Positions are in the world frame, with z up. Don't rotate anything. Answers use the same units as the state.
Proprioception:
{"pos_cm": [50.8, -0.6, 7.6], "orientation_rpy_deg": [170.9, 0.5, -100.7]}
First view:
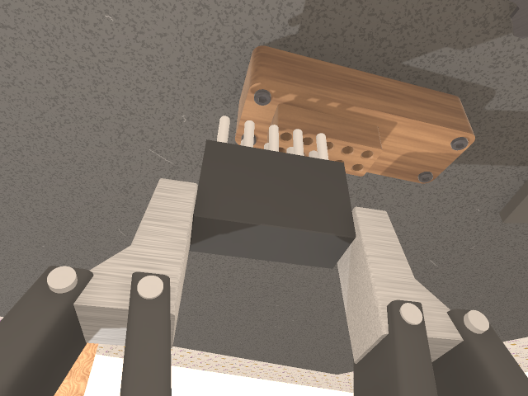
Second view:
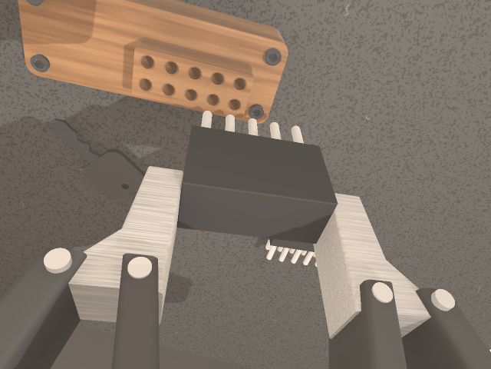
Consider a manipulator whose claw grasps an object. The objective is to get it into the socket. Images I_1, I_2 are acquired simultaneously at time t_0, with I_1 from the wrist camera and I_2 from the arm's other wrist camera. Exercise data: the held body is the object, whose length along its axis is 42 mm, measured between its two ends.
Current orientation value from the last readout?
[170.9, 0.5, -100.7]
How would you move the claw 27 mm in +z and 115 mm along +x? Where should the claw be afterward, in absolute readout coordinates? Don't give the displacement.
[62.3, -0.6, 10.3]
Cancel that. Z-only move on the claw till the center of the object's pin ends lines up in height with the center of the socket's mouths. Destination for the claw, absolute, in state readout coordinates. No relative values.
[50.8, -0.6, 6.9]
